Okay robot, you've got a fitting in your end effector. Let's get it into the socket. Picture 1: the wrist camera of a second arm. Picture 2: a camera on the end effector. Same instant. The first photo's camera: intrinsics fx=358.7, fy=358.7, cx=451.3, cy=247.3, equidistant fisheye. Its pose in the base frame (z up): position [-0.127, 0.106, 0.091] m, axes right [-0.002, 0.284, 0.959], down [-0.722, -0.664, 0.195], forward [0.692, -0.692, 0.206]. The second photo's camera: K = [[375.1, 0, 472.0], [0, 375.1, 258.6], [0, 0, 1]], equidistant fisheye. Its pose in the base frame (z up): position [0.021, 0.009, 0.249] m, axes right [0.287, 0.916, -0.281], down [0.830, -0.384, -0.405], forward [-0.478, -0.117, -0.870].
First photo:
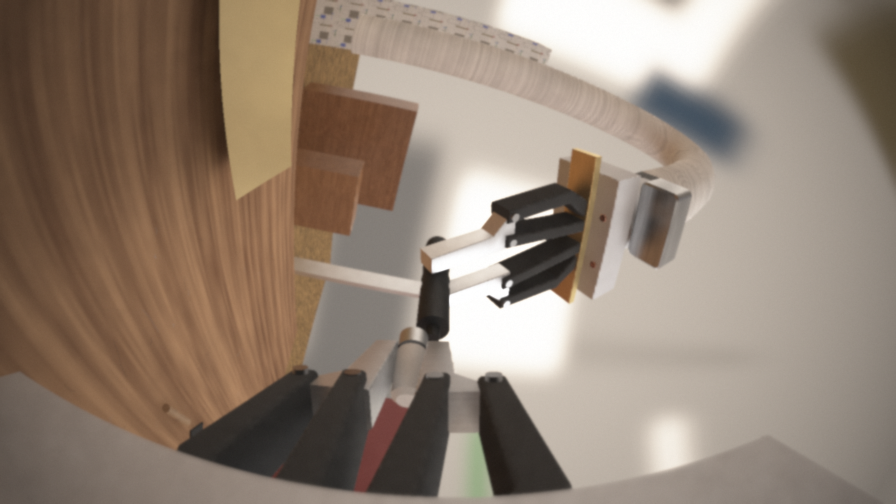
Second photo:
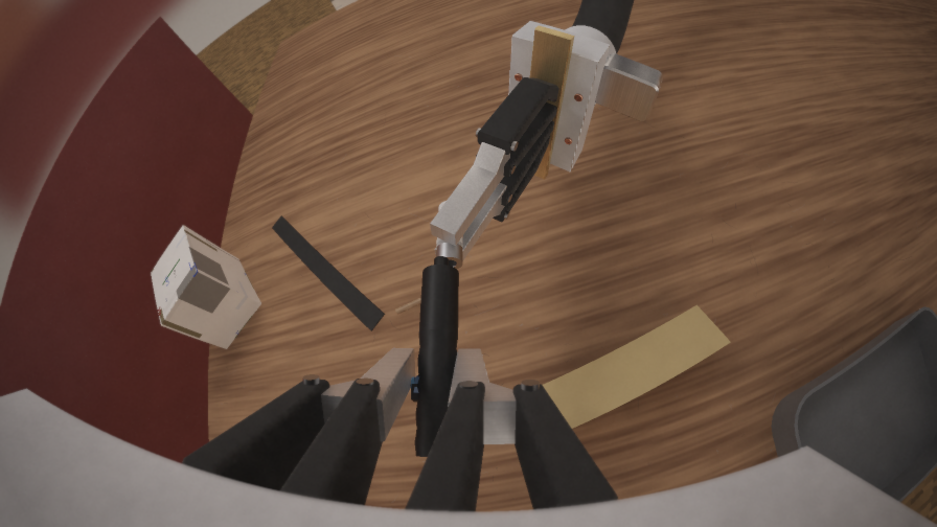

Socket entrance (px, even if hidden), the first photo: (413, 337)
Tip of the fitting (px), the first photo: (432, 338)
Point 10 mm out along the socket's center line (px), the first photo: (415, 320)
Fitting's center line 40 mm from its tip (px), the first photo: (435, 282)
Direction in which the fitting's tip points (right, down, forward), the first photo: [0.01, 0.50, -0.87]
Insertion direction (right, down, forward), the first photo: [0.01, 0.50, -0.87]
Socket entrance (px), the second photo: (449, 263)
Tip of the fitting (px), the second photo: (441, 259)
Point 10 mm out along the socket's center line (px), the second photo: (448, 285)
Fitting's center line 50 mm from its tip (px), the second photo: (437, 383)
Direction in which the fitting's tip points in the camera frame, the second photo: [0.00, -0.87, 0.49]
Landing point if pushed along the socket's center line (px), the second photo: (441, 255)
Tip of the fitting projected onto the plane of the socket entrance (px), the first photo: (432, 342)
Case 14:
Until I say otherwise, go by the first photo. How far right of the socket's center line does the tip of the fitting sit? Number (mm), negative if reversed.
7.5
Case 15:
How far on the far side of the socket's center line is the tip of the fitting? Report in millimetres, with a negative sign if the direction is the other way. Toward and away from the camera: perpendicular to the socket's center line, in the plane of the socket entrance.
1.9
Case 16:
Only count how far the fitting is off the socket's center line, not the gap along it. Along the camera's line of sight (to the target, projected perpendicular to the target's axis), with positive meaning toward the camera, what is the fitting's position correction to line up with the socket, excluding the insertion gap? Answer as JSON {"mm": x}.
{"mm": 1.9}
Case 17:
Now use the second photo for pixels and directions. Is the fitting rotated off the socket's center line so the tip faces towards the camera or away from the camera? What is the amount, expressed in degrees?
0°
